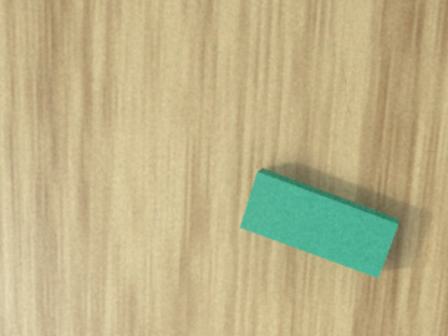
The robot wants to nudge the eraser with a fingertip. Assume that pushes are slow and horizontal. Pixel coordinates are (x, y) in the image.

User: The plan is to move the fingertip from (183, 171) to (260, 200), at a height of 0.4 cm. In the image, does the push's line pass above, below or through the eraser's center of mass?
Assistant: Through it

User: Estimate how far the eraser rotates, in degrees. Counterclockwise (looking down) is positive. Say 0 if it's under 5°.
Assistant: 0
